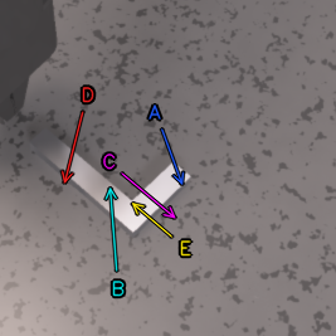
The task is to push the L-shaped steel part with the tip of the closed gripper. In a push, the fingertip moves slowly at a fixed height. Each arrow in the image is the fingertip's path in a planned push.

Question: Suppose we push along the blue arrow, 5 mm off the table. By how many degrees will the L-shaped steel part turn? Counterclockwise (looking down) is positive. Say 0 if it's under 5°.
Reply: -19
